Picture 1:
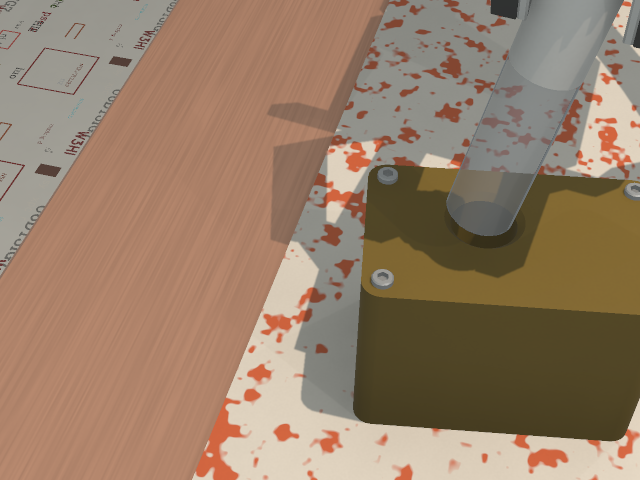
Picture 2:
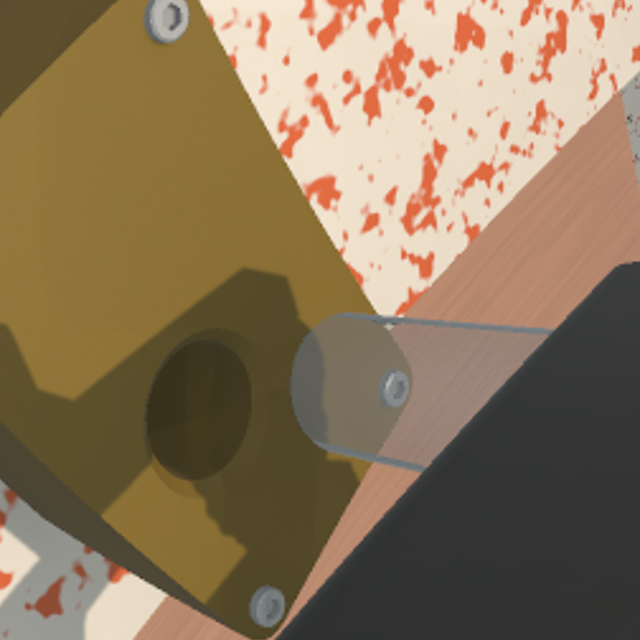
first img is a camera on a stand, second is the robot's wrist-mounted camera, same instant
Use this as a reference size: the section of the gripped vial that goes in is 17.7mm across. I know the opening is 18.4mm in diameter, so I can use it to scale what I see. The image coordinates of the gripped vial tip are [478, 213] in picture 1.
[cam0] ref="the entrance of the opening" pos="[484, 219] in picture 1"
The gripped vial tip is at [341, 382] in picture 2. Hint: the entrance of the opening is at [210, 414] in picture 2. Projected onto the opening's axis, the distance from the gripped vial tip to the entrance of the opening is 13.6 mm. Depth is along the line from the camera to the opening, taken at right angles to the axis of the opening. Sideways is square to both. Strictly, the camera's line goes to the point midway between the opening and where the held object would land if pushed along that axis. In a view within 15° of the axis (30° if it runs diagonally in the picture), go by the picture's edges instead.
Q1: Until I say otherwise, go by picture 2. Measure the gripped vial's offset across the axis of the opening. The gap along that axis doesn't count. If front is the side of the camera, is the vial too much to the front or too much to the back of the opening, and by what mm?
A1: Too much to the back, 8.2 mm.
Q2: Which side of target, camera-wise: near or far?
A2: Far.
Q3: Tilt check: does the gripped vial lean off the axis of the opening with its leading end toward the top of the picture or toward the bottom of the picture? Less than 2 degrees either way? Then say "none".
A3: down
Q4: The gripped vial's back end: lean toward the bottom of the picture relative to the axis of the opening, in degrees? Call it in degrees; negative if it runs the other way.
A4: -4
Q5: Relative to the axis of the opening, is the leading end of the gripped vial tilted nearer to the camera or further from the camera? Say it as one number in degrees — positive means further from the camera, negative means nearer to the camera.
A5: 11
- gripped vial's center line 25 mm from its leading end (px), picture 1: [512, 140]
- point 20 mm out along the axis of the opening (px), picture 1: [494, 164]
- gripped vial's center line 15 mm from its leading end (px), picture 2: [418, 394]
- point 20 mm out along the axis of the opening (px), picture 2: [316, 454]
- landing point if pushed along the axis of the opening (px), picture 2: [271, 360]
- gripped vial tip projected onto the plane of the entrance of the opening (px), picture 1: [472, 249]
